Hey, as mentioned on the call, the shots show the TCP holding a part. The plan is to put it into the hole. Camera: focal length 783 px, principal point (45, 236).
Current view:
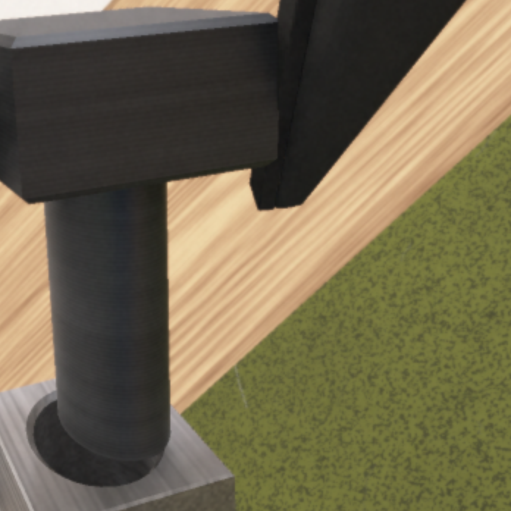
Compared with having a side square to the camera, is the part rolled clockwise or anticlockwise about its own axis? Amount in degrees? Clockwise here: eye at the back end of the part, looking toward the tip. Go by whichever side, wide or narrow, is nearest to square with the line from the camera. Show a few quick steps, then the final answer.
Across its tip, its midline runs from (65, 429) to (157, 405)
Square to the camera, that would run from (61, 418) to (163, 416)
So it's rolled about 23° anticlockwise
Answer: anticlockwise, 23°
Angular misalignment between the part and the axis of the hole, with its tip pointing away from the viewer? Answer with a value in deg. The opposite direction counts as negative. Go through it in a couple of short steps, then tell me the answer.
If it were straight, the part would be seen about 57° from end-on
It's seen about 58° from end-on
Its back end leans 58 - 57 = 1° away from the viewer, so its tip points toward the viewer
Answer: -1
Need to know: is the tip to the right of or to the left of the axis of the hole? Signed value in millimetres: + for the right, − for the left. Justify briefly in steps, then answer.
Tip at (112, 417), hole at (93, 430)
Gap along the axis ≈ 1.7 mm
Pushed straight in, it lands at (113, 427)
Its miss has a component of 20.1 px to the right
Scale that way ≈ 6.83 px/mm
Offset = 20.1 / 6.83 = 2.9 mm
Answer: 2.9
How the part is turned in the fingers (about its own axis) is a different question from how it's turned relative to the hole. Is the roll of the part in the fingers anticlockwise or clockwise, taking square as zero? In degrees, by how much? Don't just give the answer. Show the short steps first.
Across its tip, its midline runs from (65, 429) to (157, 405)
Square in the fingers, that would run from (61, 420) to (162, 414)
So it's rolled about 19° anticlockwise
Answer: anticlockwise, 19°
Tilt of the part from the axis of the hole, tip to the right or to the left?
left
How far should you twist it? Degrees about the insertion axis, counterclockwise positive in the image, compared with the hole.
-2
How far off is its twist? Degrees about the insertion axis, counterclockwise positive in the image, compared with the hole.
+2
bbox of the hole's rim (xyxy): [32, 388, 157, 481]
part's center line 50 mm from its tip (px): (97, 71)
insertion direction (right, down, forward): [0.10, 0.94, 0.34]
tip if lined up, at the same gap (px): (92, 420)
